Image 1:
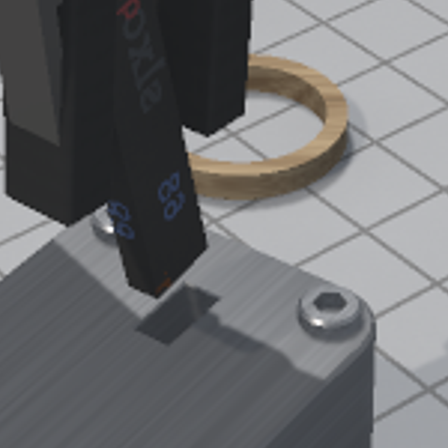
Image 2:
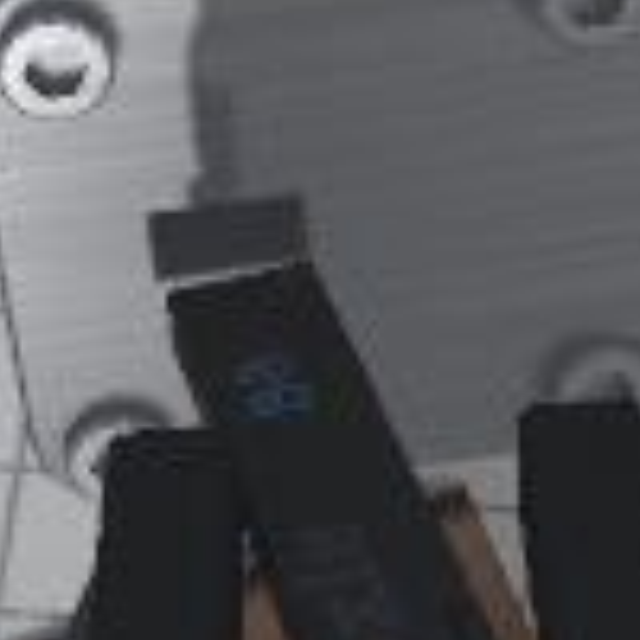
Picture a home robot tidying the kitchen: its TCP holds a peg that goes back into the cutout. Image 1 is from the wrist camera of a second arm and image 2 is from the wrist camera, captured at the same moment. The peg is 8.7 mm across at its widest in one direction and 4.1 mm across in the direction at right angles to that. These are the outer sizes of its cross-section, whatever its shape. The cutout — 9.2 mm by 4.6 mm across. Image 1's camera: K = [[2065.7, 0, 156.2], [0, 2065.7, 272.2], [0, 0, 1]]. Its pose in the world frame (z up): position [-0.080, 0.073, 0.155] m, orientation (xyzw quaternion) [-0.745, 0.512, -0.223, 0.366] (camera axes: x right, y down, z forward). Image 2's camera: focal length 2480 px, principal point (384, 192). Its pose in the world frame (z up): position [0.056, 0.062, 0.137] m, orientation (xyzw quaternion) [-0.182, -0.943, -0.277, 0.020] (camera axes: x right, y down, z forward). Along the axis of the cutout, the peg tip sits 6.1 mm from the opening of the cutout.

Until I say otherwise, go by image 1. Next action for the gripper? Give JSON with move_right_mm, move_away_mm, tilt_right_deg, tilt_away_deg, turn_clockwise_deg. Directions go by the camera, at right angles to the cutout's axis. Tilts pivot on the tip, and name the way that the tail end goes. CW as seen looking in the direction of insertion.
{"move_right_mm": 0.7, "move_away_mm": -0.4, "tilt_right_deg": 8, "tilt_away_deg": 5, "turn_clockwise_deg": -1}
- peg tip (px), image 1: (168, 266)
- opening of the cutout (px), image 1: (177, 312)
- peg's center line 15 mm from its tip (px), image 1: (143, 162)
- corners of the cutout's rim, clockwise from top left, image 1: (133, 327), (185, 282), (219, 297), (168, 344)
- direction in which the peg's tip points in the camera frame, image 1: [0.17, 0.70, 0.69]
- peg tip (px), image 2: (241, 303)
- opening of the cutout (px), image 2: (229, 237)
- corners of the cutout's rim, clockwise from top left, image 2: (148, 216), (301, 195), (308, 259), (158, 279)
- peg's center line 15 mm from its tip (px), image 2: (310, 461)
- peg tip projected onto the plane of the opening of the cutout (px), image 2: (232, 248)
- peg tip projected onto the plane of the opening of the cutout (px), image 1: (170, 310)
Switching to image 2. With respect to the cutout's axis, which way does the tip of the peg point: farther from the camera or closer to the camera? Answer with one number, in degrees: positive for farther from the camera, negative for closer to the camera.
-3
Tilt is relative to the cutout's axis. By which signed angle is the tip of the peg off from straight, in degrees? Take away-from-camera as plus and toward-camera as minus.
-3°
